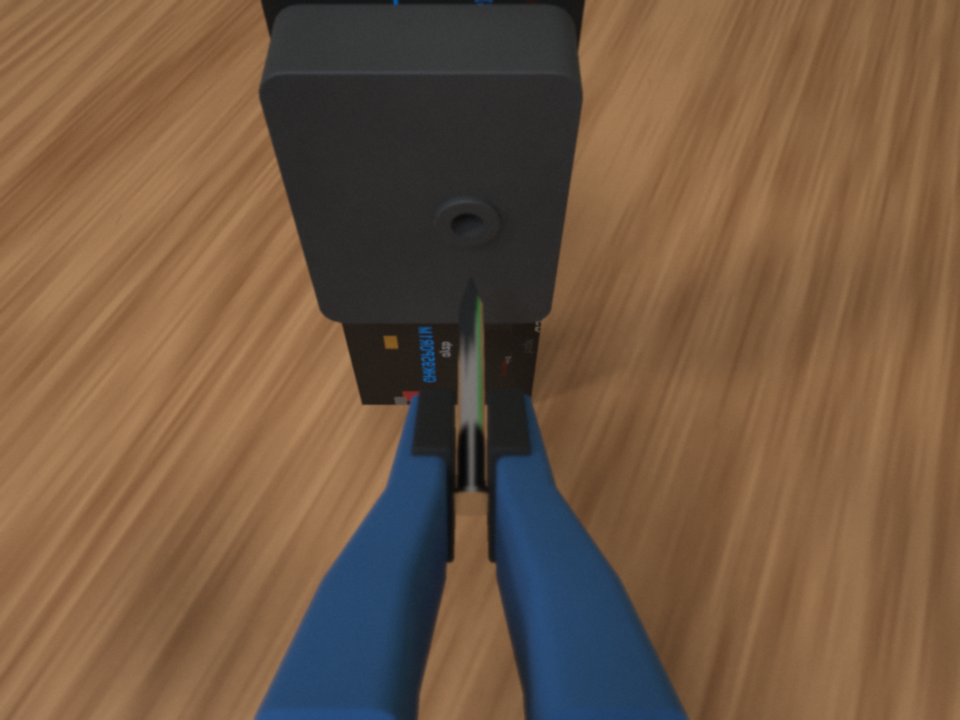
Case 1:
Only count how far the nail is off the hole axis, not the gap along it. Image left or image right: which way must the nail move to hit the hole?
Image left
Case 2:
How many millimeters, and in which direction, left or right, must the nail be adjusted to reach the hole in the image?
0.9 mm, left
